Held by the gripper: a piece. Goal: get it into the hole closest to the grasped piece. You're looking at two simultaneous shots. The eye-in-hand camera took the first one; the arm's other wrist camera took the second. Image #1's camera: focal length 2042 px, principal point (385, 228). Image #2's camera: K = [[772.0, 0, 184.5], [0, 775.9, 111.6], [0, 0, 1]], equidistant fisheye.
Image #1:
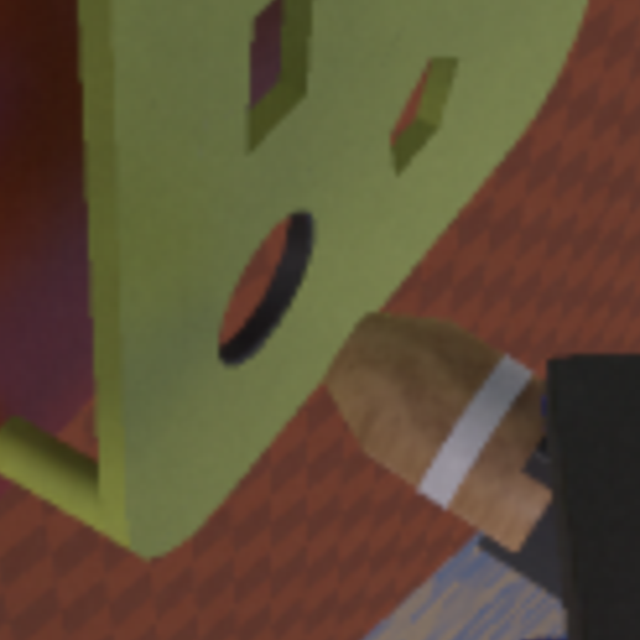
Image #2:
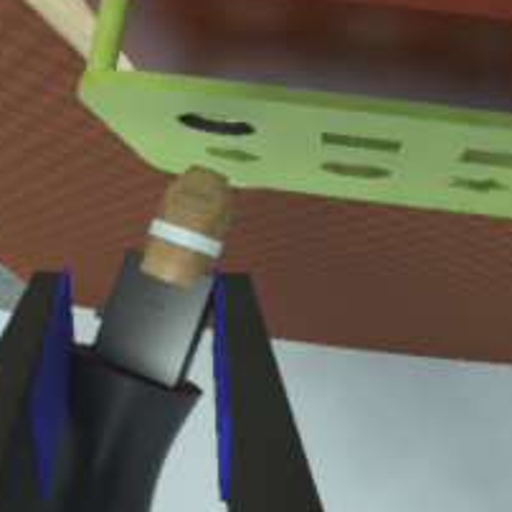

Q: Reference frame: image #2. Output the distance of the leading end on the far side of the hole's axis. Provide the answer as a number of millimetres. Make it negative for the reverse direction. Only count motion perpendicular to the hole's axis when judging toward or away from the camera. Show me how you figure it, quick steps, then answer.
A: Image #2: leading end at (209, 171), hole at (215, 125)
Image #1: leading end at (347, 346), hole at (267, 289)
Let g be the gap along the axis, d the offset away from image #2's camera, and s the offset to the right in image #2
s ≈ 0.3 mm
In image #2 it looks 8.1 mm out along the axis: 0.97 g + 0.23 d = 8.1
In image #1 it looks 1.1 mm across the axis (down is positive): -0.7 d - 0.72 s = 1.1
Solving: g = 8.8 mm, d = -1.9 mm
Answer: -1.9
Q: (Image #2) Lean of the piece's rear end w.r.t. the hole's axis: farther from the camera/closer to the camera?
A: farther
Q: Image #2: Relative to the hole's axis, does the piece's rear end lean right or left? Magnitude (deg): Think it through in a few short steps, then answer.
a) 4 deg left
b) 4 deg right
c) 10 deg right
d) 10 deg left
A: Leading end at (209, 171)
50 mm back along its center line: (111, 439)
If it were straight, that would be at (161, 456)
The difference has a component of 52.9 px left
At about 5.82 px/mm, that's 52.9 / 5.82 = 9.1 mm
Its rear end leans asin(9.1 / 50) = 10° that way, so its leading end points right
Answer: d
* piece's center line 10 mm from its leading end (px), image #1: (451, 415)
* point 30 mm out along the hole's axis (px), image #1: (591, 459)
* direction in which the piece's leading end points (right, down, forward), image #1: [-0.83, -0.54, 0.14]
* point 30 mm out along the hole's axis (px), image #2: (188, 292)
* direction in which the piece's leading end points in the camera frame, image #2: [0.34, -0.92, 0.17]
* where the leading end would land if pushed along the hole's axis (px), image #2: (217, 122)
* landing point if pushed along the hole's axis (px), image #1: (256, 298)
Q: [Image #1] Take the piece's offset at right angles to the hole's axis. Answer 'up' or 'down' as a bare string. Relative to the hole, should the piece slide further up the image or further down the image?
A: up
